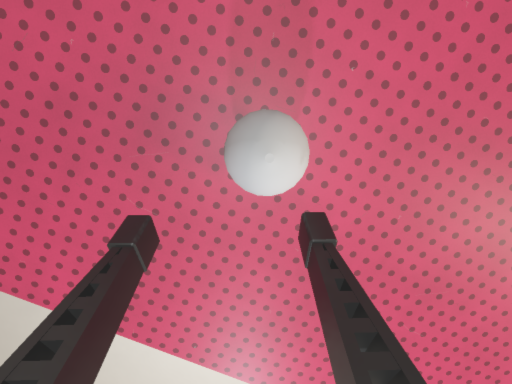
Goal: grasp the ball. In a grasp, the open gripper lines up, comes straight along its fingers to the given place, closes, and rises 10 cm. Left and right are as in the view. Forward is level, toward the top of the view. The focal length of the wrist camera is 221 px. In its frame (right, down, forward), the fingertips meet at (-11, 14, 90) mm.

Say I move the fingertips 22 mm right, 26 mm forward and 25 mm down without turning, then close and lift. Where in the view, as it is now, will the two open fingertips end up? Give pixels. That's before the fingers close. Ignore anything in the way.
(216, 157) and (335, 156)

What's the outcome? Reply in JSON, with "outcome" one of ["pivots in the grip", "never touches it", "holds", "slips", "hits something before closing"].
{"outcome": "holds"}
